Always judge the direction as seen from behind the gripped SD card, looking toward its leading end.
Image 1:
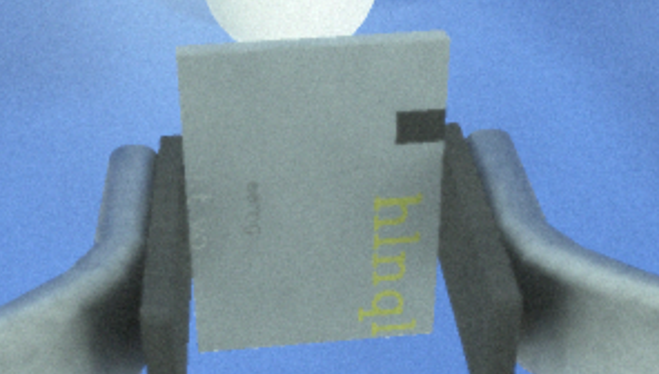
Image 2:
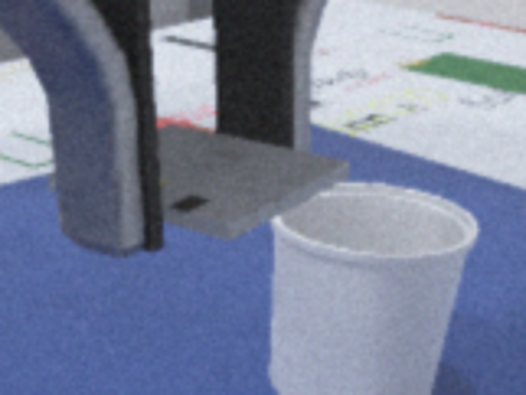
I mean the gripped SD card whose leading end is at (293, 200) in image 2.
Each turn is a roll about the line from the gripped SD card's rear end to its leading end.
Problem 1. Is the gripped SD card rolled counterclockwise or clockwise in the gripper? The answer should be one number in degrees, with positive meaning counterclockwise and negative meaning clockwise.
-4
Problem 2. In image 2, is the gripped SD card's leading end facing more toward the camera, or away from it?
toward
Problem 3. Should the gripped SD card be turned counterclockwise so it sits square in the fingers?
yes
